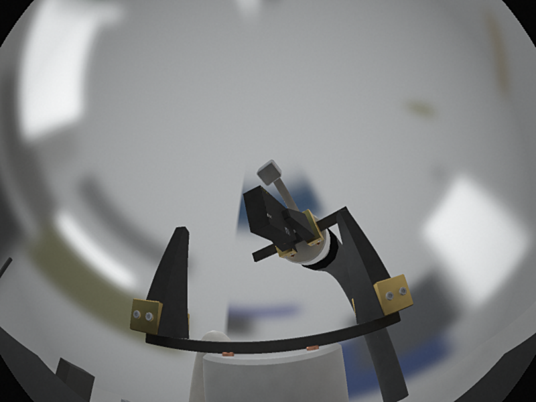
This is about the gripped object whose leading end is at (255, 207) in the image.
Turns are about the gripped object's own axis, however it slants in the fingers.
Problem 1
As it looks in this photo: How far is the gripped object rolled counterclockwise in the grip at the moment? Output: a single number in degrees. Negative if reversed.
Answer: -5
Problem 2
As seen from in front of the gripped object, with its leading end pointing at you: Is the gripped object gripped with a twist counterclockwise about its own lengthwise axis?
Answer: No
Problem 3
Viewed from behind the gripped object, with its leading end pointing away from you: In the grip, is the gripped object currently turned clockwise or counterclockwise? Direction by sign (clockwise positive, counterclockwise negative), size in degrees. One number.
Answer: -5
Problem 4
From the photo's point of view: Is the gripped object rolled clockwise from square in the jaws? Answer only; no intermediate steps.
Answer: Yes
